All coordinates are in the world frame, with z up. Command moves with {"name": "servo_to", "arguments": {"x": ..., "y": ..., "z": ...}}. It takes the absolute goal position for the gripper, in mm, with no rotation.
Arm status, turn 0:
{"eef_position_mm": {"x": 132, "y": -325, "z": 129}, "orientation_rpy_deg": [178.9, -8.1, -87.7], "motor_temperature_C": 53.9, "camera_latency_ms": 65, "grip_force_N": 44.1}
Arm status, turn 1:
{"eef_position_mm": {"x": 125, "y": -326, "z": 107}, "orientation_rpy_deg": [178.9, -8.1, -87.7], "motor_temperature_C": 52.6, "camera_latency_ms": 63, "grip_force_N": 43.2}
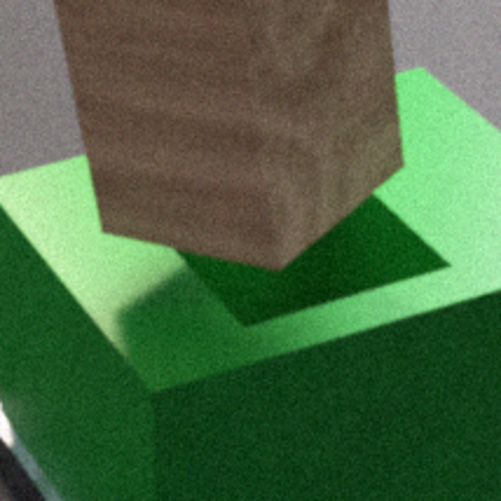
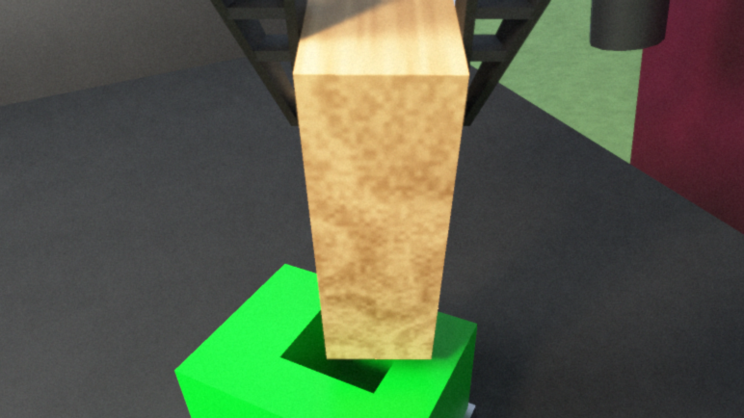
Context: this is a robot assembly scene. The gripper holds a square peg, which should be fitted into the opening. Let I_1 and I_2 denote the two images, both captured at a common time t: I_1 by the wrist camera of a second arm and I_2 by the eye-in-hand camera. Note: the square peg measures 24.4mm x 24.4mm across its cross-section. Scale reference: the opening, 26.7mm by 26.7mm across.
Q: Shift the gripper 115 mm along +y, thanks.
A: {"name": "servo_to", "arguments": {"x": 125, "y": -211, "z": 107}}

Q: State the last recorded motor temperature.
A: 52.6 C
